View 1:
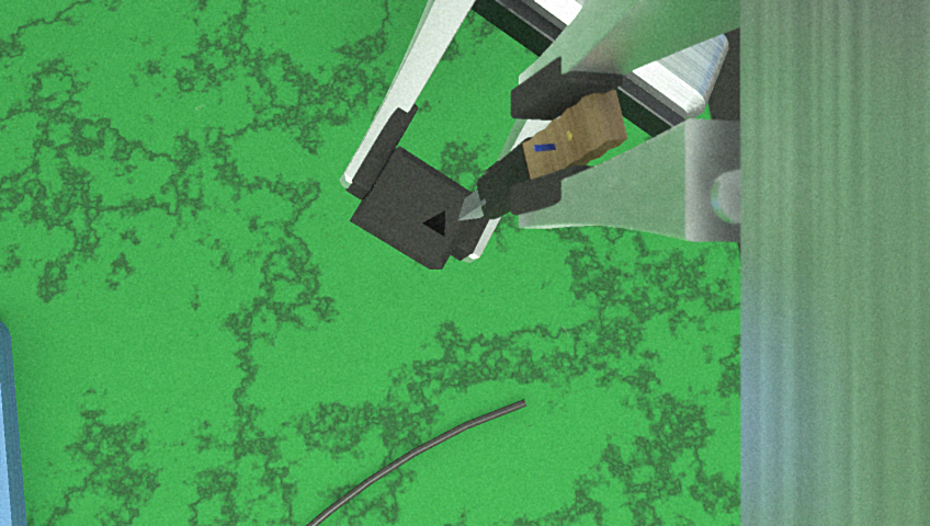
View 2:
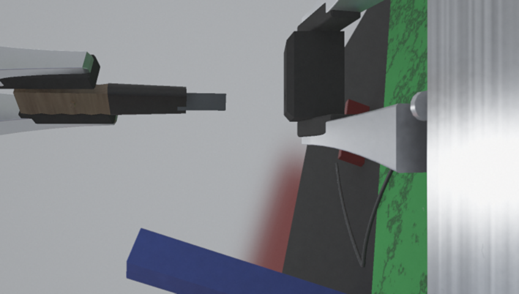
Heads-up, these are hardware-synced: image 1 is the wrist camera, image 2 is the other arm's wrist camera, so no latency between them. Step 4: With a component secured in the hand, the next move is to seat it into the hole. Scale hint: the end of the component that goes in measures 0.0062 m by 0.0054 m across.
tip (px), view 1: [467, 212]
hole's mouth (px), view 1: [437, 223]
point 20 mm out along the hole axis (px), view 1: [455, 218]
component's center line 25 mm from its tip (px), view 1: [509, 184]
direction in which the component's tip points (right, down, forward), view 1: [-0.37, 0.20, 0.91]
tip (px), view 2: [225, 100]
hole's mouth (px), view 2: [284, 97]
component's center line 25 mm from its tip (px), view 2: [152, 99]
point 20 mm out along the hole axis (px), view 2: [229, 97]
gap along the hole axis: 21.2 mm
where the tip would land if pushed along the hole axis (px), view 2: [285, 100]
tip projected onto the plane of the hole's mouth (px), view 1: [447, 218]
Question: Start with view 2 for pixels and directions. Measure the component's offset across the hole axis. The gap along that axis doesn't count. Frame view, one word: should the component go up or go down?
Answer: up
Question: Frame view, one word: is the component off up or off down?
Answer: down
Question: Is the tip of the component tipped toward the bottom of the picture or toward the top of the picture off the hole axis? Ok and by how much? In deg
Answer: 0.8 deg down
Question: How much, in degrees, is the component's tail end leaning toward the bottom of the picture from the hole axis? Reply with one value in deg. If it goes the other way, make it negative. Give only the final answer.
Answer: -0.8
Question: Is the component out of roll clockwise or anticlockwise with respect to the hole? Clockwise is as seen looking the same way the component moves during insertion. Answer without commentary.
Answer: anticlockwise
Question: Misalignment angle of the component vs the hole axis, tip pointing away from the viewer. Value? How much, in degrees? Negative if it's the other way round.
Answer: 13.1
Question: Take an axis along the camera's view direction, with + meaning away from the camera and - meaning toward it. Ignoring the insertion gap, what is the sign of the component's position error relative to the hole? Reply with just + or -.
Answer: -
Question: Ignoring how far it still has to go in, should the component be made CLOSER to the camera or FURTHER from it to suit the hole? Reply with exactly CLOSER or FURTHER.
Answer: FURTHER
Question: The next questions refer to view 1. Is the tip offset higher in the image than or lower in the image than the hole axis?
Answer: higher
